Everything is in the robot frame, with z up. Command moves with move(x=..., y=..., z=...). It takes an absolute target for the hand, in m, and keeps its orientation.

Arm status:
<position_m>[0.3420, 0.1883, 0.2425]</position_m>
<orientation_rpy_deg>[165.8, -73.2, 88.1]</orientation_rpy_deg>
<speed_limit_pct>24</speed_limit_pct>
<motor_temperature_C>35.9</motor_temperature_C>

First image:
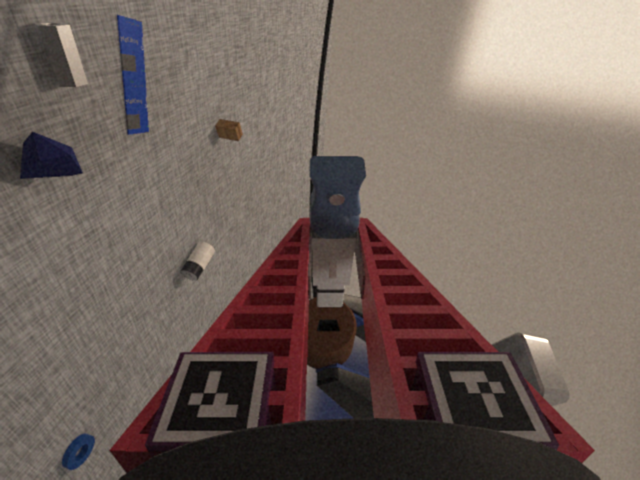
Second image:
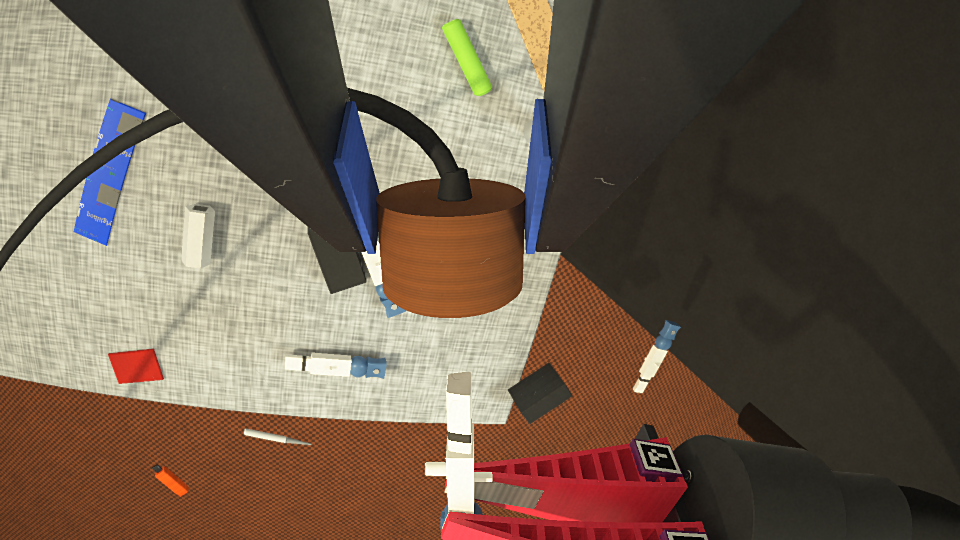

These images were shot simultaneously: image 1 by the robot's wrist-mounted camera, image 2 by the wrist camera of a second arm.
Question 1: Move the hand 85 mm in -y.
move(x=0.3420, y=0.1033, z=0.2425)

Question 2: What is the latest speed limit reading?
24%
